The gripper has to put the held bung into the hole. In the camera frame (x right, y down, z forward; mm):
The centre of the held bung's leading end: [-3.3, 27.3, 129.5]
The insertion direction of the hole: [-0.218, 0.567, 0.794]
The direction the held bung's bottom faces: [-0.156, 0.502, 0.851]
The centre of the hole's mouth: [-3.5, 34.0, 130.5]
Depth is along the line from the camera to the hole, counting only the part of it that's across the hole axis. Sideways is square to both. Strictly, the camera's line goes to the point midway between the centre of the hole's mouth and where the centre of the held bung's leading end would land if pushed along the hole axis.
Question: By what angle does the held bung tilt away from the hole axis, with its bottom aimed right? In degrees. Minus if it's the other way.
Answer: 1
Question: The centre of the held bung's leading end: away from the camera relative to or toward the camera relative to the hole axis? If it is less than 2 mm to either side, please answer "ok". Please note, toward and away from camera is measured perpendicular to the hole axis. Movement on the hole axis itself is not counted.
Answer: Away
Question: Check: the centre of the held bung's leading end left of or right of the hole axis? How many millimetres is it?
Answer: Left, 2.9 mm
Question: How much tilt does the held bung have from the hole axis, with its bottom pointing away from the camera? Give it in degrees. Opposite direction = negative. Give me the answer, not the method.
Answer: 6
